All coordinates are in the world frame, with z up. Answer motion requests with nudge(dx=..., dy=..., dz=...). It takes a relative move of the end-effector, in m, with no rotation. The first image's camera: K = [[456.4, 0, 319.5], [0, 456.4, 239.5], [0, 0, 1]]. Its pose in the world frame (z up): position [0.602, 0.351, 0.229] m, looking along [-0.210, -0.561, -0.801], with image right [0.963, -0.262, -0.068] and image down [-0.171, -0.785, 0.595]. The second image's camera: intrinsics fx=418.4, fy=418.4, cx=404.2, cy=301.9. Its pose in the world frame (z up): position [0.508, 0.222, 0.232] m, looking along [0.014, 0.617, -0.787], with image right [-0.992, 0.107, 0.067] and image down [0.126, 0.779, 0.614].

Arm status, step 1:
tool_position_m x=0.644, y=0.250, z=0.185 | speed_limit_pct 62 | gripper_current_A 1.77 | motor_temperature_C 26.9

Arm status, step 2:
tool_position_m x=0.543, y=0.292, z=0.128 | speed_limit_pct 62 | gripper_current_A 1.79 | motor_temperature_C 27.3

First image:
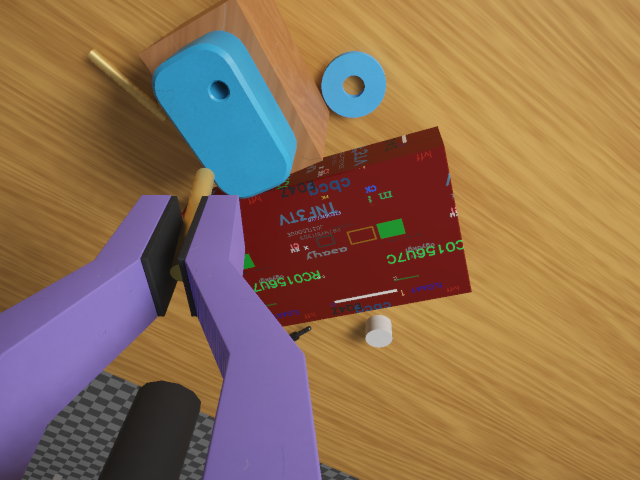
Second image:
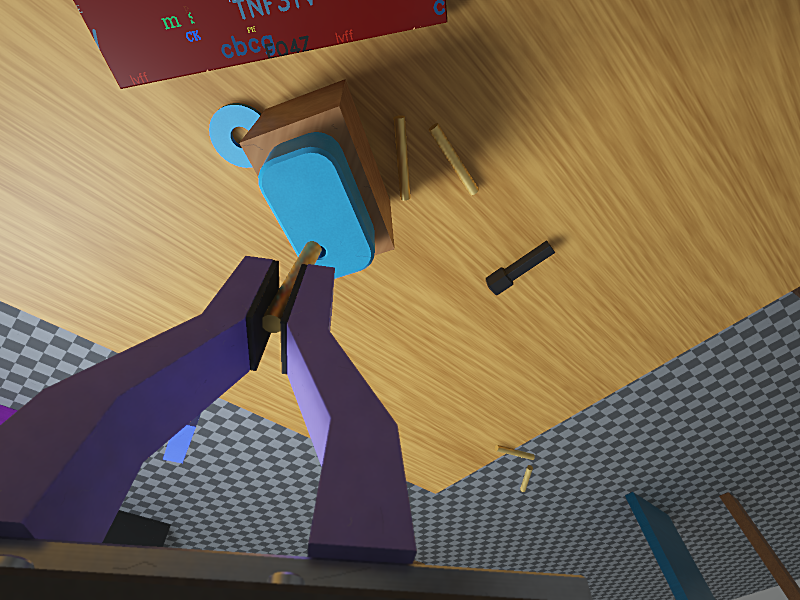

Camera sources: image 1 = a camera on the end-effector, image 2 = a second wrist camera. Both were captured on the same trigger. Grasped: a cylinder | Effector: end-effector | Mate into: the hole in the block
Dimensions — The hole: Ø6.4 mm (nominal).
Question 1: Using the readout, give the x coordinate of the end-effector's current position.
0.543

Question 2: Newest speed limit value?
62%

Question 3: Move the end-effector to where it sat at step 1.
nudge(dx=0.101, dy=-0.042, dz=0.057)

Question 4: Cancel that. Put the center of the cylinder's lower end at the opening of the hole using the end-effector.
nudge(dx=0.005, dy=0.017, dz=-0.027)
